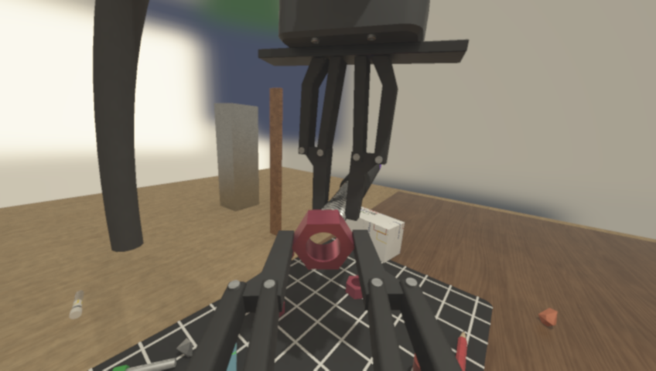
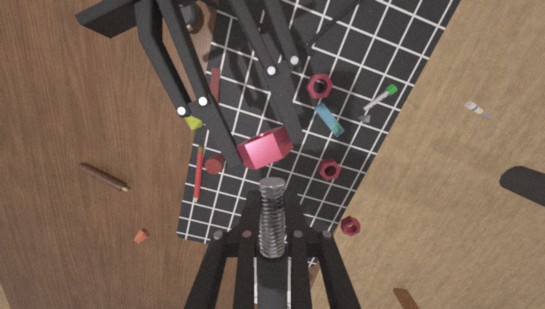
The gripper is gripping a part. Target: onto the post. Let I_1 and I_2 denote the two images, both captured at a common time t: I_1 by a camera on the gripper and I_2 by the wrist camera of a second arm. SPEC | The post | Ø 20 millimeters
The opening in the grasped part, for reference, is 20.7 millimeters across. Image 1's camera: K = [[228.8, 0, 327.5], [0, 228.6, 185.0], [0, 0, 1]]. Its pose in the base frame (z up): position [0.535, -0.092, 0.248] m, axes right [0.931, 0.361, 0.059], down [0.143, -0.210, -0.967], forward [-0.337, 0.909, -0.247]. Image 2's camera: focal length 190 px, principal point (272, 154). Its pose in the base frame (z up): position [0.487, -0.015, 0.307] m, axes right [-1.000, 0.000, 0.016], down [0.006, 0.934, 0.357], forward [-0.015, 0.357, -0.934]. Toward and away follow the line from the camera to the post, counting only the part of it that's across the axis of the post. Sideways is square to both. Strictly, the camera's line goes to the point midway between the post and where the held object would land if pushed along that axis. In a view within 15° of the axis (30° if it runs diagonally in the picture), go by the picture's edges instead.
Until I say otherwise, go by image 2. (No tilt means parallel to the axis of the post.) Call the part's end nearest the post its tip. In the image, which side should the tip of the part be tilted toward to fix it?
Left

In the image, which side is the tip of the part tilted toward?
Right

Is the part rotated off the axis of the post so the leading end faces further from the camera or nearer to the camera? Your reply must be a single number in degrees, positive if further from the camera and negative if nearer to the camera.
1

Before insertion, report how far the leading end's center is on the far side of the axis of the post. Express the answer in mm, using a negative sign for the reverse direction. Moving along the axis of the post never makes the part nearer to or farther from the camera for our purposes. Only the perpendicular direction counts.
-2

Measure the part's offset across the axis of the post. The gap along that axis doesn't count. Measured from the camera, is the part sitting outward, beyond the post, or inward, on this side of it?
Inward
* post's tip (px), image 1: (330, 220)
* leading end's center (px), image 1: (323, 231)
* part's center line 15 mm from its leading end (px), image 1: (323, 245)
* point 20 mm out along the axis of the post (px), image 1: (319, 235)
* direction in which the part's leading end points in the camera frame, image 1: [-0.02, -0.38, 0.93]
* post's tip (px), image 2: (272, 181)
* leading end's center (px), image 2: (269, 158)
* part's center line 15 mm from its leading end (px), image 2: (260, 138)
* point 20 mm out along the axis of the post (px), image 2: (272, 154)
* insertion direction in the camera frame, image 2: [0.00, 0.98, 0.20]
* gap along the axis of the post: 18 mm
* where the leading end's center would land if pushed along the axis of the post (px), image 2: (269, 182)
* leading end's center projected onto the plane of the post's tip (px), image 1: (332, 218)

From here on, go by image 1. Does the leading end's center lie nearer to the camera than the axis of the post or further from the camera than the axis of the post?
nearer
